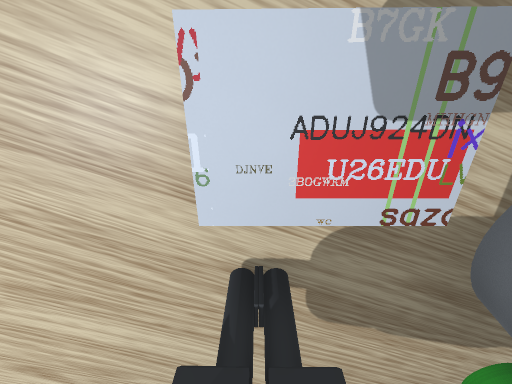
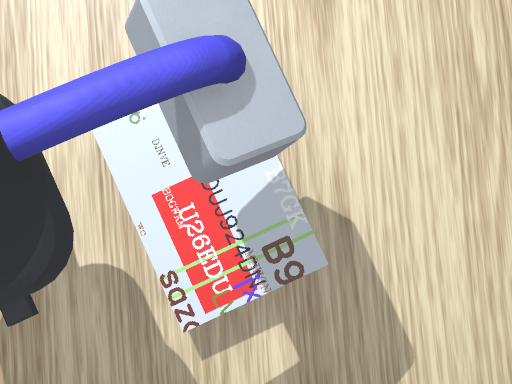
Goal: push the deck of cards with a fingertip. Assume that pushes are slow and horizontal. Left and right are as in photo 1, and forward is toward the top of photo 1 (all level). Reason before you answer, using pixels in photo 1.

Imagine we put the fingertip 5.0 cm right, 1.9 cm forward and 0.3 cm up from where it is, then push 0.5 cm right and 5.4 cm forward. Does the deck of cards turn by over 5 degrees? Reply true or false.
Center of mass: [325, 132]
Path: [366, 251] to [409, 133]
Looking along the push, its line passes 3.1 cm right of the center of mass.
Pushing on the right turns it counterclockwise.
Answer: true
